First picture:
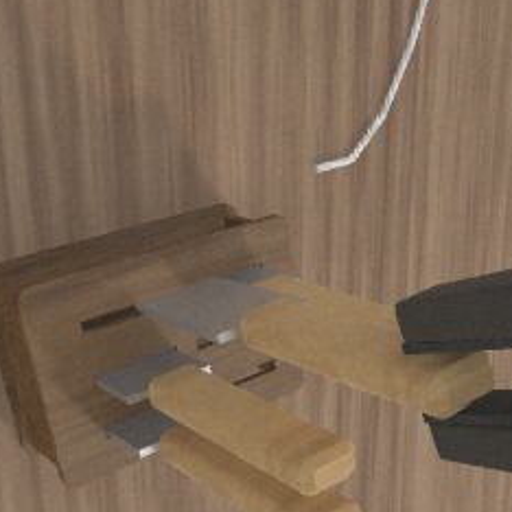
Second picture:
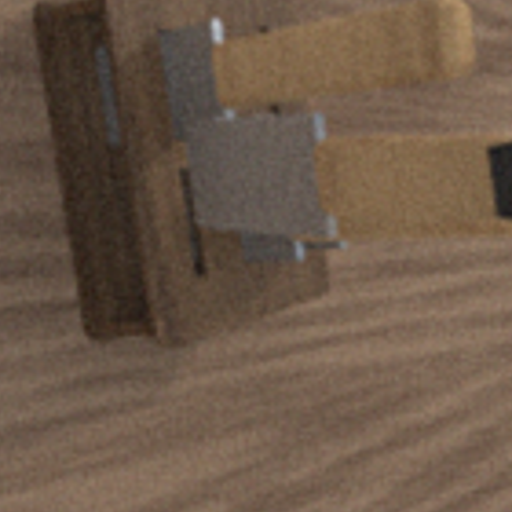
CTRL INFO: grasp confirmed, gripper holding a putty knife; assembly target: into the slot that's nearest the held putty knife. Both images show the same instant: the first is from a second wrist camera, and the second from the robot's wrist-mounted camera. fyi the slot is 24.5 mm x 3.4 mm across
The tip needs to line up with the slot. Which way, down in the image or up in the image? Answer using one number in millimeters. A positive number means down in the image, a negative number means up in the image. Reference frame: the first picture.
9.5
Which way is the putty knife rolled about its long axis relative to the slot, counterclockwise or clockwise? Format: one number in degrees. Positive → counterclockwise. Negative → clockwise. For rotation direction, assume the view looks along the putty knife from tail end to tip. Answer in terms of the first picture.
2
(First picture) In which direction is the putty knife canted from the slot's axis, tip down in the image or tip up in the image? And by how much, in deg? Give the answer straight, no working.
1° down
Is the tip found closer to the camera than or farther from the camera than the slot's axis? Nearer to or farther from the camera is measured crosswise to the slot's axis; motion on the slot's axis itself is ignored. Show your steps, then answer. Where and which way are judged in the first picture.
The first picture: tip at (175, 292), slot at (126, 313)
The second picture: tip at (191, 174), slot at (193, 223)
Let g be the gap along the axis, d the offset away from the first picture's camera, and s the offset downward in the first picture
s ≈ -9.5 mm
In the first picture it looks 8.6 mm out along the axis: 0.51 g + 0.86 d + 0.04 s = 8.6
In the second picture it looks -10.5 mm across the axis (down is positive): -0.88 d + 0.48 s = -10.5
Solving: g = 6.2 mm, d = 6.8 mm
Answer: farther
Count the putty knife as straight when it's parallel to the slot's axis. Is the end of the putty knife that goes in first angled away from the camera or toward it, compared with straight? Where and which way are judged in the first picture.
away
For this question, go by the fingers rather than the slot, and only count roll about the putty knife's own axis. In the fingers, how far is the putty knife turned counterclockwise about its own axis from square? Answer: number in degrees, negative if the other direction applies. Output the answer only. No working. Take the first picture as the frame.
-1
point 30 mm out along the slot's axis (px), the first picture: (190, 342)
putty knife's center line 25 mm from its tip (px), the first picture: (225, 308)
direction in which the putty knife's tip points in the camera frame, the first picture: [-0.60, -0.23, 0.76]
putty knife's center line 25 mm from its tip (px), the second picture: (267, 175)
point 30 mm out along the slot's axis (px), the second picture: (290, 218)
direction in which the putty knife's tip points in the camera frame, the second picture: [-0.77, -0.02, 0.64]
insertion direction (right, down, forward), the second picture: [-0.81, 0.05, 0.59]
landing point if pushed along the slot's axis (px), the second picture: (172, 175)
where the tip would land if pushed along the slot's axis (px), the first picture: (162, 288)
